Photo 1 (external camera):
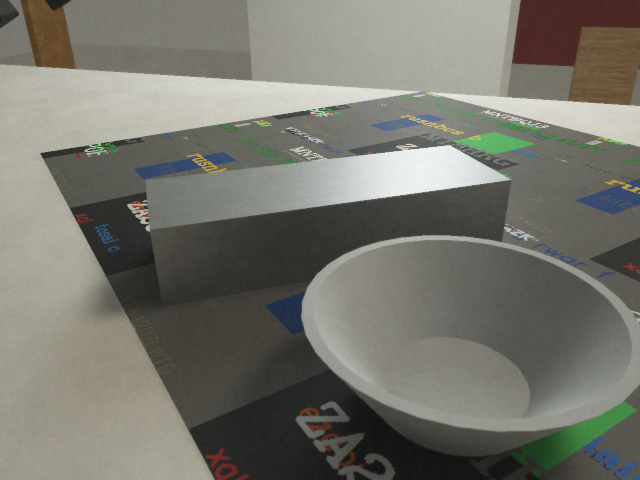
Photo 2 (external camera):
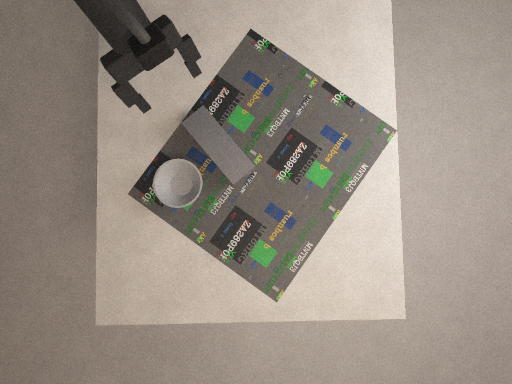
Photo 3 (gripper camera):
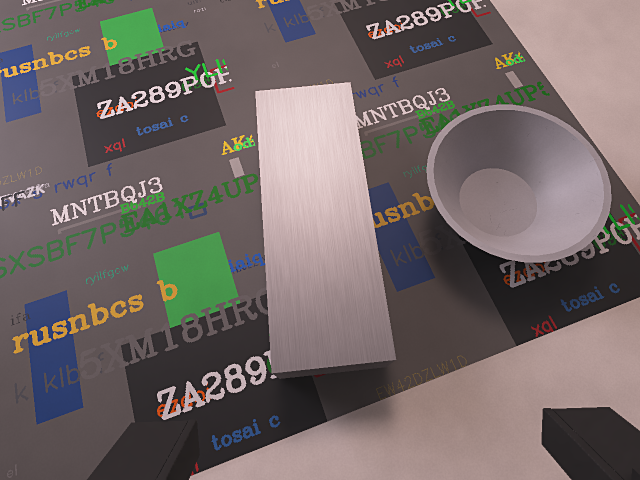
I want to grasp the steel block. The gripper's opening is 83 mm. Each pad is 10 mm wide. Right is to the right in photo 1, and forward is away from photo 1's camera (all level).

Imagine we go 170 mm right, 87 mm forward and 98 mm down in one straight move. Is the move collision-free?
No
